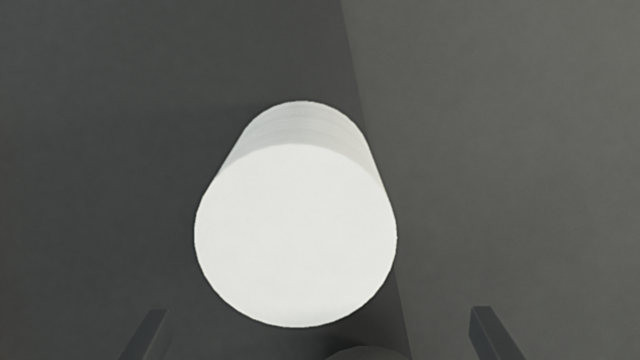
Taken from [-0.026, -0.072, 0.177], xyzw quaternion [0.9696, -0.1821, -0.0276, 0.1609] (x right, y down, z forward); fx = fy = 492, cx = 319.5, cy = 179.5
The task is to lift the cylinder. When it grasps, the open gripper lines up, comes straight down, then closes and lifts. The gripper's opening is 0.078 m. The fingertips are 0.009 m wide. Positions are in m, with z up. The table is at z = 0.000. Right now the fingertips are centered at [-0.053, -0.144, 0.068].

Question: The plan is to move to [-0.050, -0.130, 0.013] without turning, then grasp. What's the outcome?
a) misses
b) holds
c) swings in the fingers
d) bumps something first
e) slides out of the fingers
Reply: b

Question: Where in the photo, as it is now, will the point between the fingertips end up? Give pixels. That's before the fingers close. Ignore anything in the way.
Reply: [312, 197]
